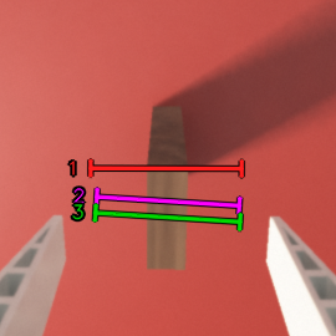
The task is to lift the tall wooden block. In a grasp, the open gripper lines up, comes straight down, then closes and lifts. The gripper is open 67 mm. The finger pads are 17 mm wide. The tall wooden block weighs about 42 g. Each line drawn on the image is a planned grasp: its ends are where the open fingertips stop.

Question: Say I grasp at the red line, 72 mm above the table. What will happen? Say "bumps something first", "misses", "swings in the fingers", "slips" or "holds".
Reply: holds
